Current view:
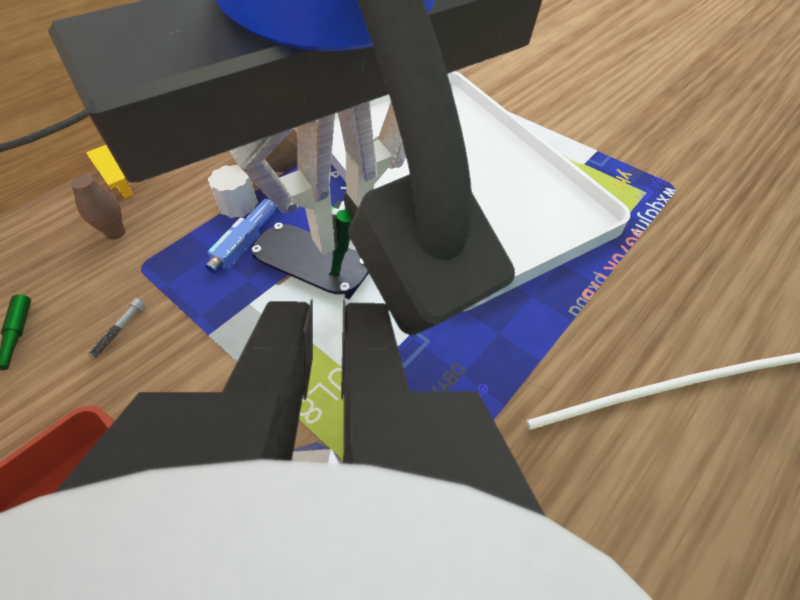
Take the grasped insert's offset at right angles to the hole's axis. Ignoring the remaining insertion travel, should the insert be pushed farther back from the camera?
Yes.
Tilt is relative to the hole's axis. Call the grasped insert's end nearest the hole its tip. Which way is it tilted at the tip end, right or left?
left
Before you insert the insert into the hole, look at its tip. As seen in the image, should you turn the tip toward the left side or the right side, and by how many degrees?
The right side, 13 degrees
